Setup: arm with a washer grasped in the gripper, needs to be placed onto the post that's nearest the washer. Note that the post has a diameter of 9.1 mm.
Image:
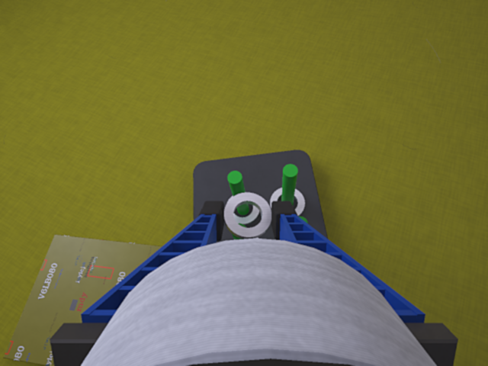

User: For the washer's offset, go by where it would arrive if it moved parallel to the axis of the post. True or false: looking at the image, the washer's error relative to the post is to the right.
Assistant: True
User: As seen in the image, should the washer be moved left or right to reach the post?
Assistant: Left
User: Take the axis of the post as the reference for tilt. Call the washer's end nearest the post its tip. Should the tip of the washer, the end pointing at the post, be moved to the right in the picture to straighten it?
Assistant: Yes
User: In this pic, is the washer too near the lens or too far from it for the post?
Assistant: Too far
